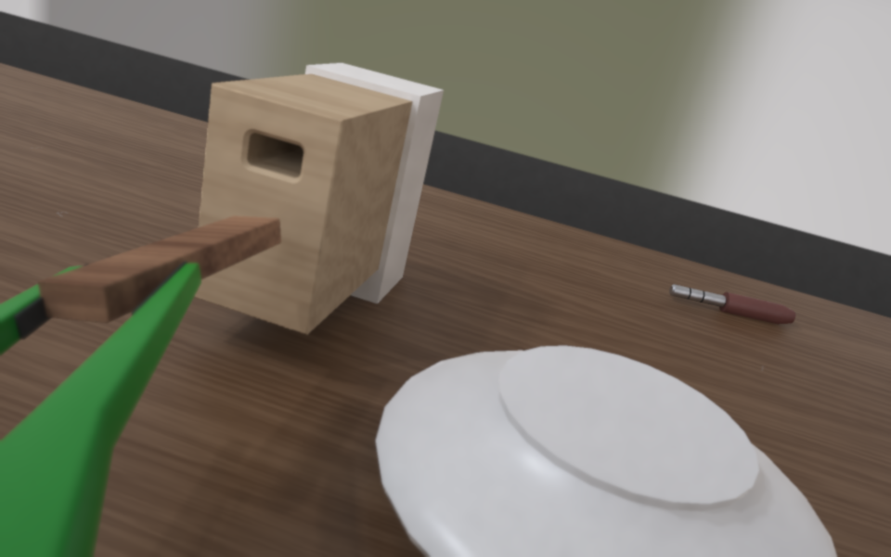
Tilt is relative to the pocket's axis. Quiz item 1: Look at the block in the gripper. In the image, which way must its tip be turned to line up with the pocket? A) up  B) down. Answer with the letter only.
A

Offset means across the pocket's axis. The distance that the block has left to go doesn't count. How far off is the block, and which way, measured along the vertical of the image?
17 mm toward the bottom

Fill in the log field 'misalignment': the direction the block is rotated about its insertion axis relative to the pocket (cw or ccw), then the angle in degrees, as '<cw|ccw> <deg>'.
ccw 14
